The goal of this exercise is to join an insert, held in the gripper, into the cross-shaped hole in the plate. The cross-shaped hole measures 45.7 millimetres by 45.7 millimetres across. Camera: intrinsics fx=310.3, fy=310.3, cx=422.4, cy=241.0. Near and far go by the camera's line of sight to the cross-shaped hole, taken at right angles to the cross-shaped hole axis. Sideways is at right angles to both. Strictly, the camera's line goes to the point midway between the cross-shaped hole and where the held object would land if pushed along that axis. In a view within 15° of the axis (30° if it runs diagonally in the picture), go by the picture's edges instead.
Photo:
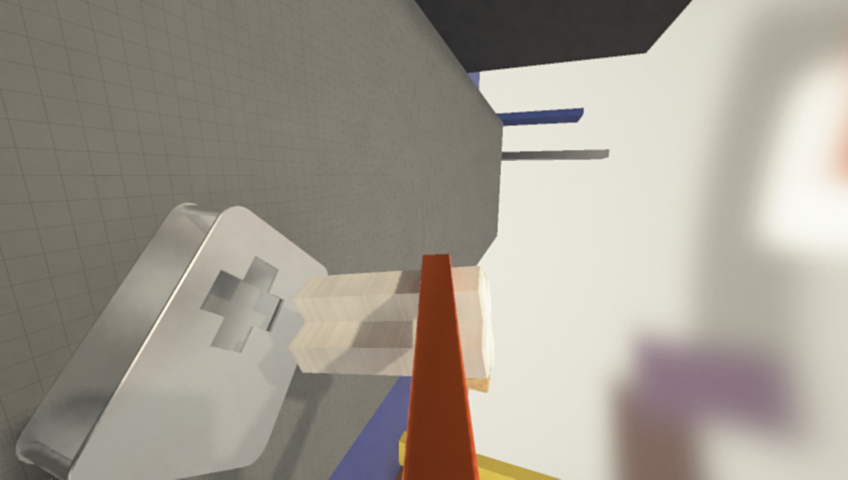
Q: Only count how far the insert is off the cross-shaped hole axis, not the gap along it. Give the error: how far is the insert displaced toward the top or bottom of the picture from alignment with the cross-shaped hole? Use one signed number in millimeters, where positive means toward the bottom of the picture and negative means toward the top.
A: +3 mm

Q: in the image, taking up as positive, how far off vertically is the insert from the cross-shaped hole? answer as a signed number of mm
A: -3 mm

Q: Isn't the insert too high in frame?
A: No

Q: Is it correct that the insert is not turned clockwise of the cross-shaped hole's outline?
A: No

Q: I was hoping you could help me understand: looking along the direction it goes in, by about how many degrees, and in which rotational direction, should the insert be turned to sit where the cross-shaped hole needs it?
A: 31° counterclockwise

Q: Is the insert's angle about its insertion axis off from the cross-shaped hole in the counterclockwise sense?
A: No.

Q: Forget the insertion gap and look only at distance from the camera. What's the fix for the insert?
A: Move it toward the camera.

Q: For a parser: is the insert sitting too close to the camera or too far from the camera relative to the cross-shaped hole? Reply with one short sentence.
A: It is too far from the camera.

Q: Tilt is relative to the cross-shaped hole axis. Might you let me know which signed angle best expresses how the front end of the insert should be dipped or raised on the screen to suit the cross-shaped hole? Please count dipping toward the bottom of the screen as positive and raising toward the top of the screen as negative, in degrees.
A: -10°

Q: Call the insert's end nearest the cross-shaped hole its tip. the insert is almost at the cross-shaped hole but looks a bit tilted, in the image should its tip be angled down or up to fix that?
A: its tip should be angled up.
